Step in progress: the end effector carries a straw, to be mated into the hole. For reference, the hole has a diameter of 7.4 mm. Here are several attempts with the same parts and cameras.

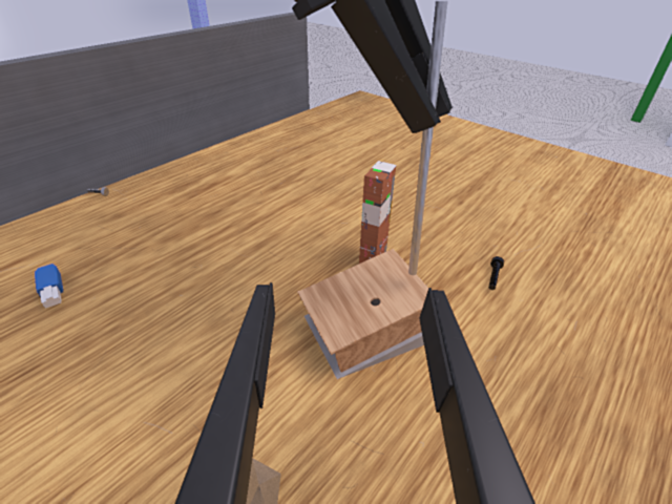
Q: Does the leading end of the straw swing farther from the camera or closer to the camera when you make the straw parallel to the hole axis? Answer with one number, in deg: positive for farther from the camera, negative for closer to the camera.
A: +11.5

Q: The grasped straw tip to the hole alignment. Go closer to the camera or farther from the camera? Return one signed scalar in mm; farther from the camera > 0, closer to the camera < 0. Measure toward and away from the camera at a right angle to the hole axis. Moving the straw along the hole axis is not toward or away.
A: -14.5
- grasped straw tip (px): [412, 272]
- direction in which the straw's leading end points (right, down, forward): [0.01, 0.84, 0.54]
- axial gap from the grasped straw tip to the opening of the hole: 10.4 mm

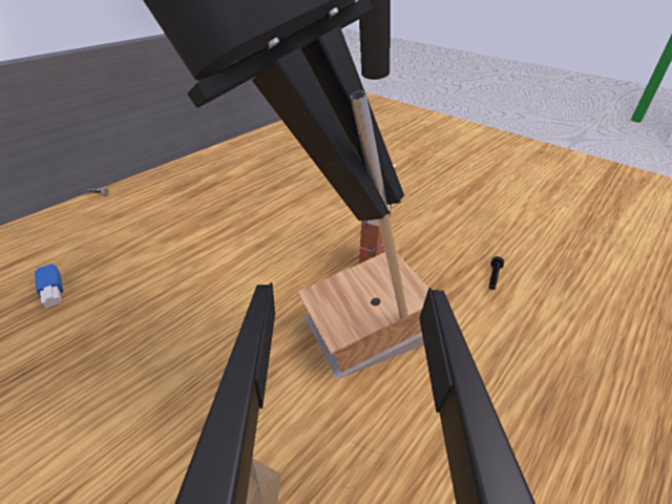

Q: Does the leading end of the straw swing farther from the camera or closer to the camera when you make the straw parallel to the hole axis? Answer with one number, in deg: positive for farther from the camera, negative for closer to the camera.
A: -6.8

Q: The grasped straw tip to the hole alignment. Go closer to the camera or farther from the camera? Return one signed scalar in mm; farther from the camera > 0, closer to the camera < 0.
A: +14.3
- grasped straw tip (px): [403, 315]
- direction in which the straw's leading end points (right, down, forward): [0.23, 0.62, 0.75]
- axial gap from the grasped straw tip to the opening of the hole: 0.6 mm

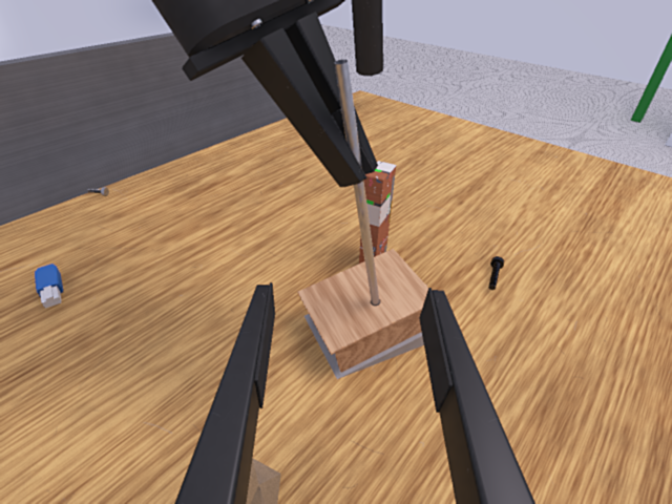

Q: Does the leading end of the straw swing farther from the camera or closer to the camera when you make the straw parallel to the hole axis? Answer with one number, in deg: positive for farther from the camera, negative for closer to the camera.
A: 0.0

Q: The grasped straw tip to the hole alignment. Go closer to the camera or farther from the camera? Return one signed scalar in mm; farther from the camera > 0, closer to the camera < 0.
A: 0.0
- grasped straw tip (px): [375, 301]
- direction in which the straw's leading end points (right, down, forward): [0.16, 0.72, 0.68]
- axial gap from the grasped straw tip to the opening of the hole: 0.5 mm

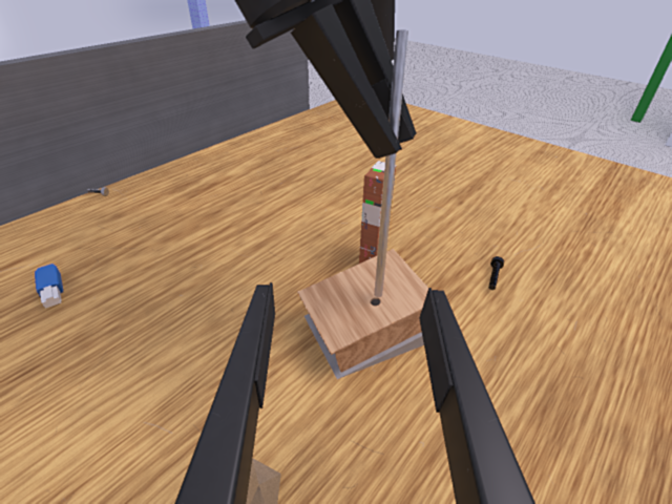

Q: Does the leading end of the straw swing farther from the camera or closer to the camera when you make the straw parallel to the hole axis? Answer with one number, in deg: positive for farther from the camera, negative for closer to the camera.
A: +11.4

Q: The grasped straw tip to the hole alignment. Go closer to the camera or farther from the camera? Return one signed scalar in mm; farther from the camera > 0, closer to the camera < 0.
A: -2.3
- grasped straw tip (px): [378, 294]
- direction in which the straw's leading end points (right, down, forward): [-0.02, 0.85, 0.53]
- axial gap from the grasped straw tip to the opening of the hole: 4.4 mm

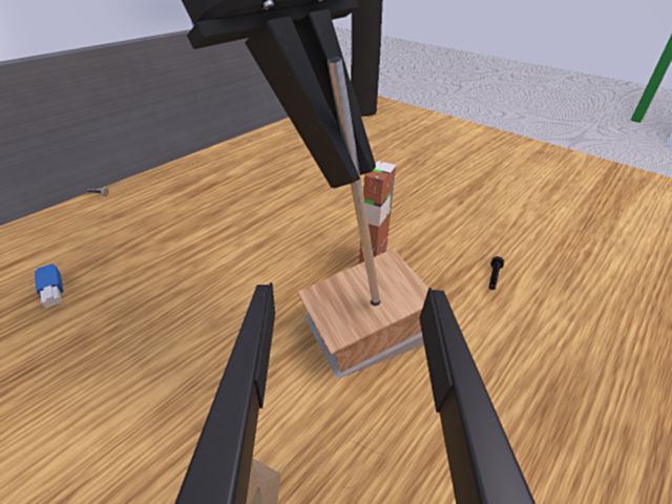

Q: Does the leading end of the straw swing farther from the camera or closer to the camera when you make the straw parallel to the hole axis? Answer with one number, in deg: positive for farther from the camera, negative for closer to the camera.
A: -1.4

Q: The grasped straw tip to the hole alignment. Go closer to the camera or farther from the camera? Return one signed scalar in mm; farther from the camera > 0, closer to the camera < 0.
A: +0.4
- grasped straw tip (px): [375, 299]
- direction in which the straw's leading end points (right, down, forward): [0.18, 0.70, 0.70]
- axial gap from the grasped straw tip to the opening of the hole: 3.1 mm

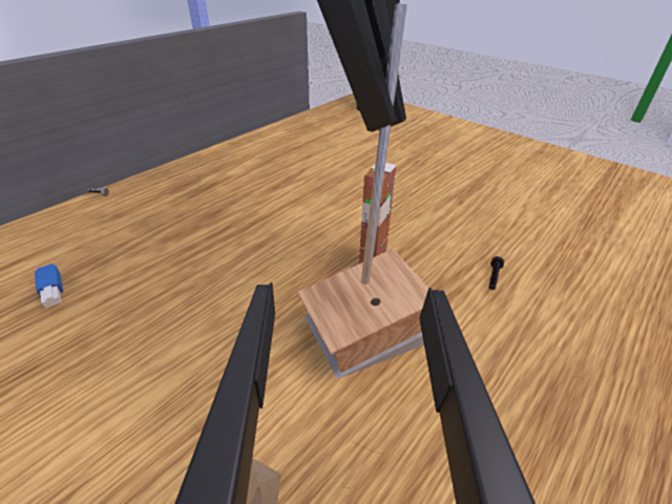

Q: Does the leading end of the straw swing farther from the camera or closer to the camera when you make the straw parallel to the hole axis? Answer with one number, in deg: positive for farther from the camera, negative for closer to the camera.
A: +15.9

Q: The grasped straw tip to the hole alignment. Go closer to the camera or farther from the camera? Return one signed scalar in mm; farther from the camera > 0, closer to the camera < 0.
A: -3.8
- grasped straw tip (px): [365, 282]
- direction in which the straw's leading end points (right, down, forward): [-0.08, 0.89, 0.46]
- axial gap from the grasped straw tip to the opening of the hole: 17.3 mm

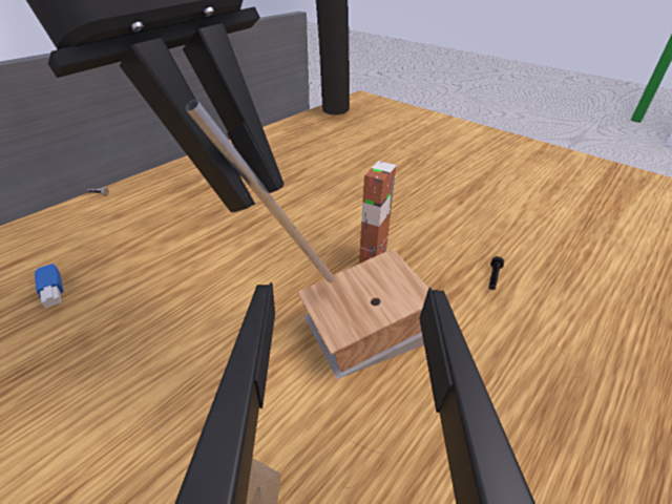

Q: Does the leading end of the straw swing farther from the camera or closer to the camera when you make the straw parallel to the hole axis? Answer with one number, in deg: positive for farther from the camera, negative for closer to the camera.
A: -14.9

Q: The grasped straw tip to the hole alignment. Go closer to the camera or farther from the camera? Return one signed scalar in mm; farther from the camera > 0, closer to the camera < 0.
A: -17.4
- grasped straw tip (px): [330, 279]
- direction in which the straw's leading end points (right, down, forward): [0.32, 0.47, 0.82]
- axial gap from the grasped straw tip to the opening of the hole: 12.2 mm

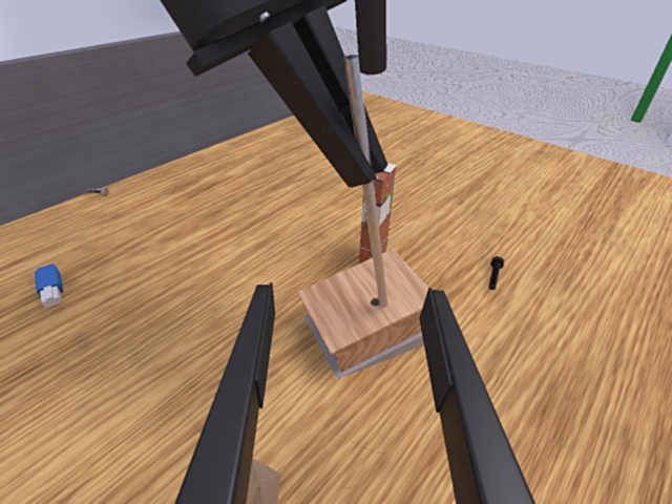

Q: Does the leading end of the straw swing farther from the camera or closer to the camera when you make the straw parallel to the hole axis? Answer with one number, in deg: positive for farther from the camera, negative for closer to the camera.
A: 0.0

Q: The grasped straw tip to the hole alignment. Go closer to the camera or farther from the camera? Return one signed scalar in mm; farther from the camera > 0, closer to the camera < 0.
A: +5.5
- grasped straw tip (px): [383, 303]
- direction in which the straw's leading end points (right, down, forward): [0.16, 0.72, 0.68]
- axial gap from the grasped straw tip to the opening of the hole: 3.5 mm
